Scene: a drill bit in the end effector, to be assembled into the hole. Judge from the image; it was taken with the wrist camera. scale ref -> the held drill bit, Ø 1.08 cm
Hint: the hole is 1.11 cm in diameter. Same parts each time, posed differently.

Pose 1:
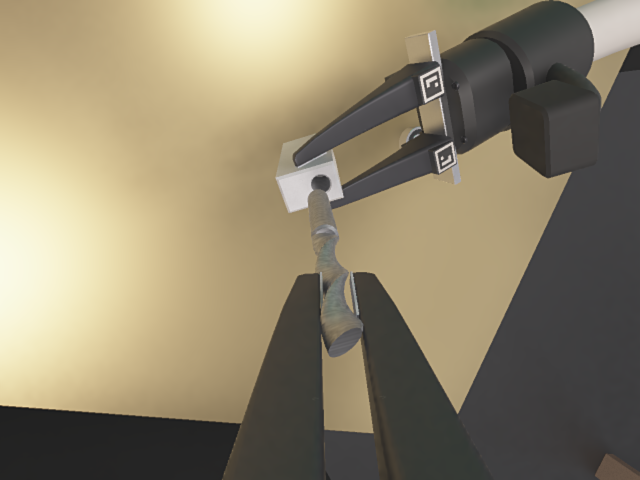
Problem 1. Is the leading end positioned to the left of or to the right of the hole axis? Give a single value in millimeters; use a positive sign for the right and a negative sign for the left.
-2

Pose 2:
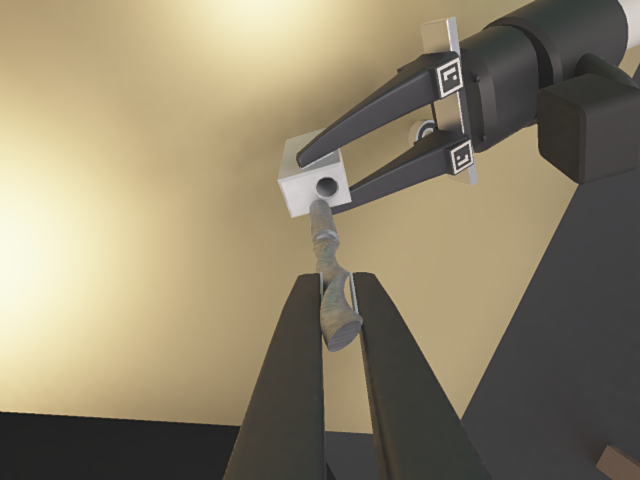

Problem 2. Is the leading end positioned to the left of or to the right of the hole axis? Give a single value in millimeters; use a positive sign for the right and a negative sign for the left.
-4

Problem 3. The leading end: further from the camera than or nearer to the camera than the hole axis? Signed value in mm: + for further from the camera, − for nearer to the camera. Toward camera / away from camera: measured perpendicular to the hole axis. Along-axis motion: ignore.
10

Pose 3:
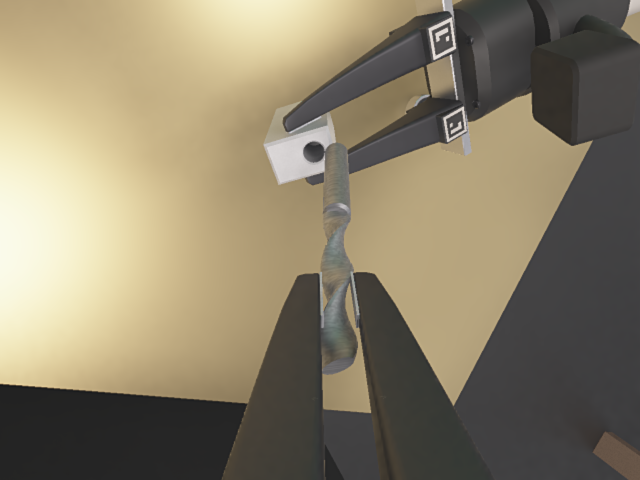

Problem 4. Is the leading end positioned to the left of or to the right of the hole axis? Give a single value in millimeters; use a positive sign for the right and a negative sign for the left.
11

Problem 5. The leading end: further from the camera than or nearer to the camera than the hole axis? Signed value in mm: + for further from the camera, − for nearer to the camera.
-3

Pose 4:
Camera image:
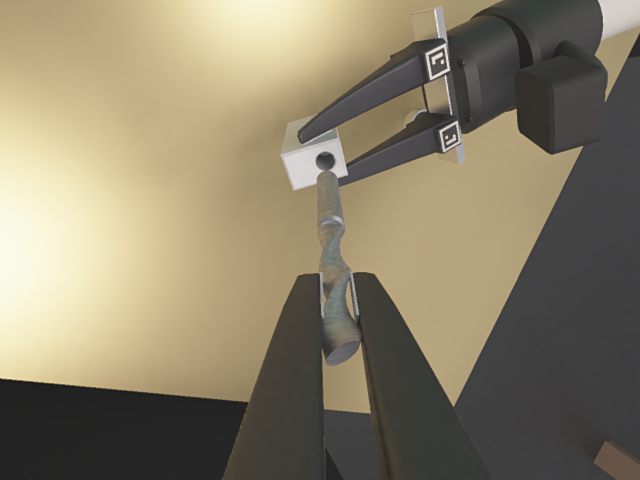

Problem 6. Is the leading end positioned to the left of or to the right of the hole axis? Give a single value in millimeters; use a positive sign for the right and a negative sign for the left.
0

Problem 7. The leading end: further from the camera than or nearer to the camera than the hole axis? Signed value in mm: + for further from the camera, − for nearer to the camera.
0
